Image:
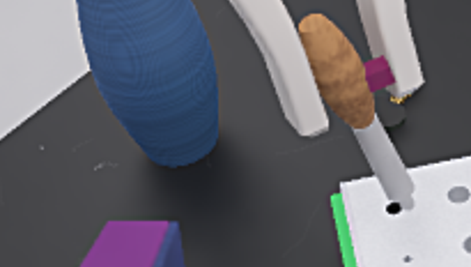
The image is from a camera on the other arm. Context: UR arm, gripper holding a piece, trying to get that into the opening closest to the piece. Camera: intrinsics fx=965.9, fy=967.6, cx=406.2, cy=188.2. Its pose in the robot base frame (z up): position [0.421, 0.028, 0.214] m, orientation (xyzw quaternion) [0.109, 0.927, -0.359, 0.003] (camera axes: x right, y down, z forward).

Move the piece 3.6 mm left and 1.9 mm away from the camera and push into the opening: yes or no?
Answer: No. Swing the piece's back end 14° right, pivoting on its lower end. Then make that move, and push it straight in.
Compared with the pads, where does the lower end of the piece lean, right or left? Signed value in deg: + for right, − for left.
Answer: 11
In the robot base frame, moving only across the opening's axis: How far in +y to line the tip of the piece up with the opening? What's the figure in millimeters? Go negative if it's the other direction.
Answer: -2.3
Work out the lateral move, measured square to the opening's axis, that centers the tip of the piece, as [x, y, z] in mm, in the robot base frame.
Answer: [3.4, -2.3, 0.0]
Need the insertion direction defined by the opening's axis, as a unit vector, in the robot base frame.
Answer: [0.00, 0.00, -1.00]
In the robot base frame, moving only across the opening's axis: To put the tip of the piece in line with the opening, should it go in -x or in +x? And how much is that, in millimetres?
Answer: 3.4 mm +x
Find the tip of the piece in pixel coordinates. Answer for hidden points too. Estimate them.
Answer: (408, 205)
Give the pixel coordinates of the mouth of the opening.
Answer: (394, 208)
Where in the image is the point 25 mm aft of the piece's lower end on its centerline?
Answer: (373, 139)
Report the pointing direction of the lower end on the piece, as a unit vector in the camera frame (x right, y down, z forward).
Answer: [0.33, 0.63, 0.71]
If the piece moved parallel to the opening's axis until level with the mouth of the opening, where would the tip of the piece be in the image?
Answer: (409, 212)
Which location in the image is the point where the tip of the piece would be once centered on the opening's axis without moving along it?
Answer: (393, 201)
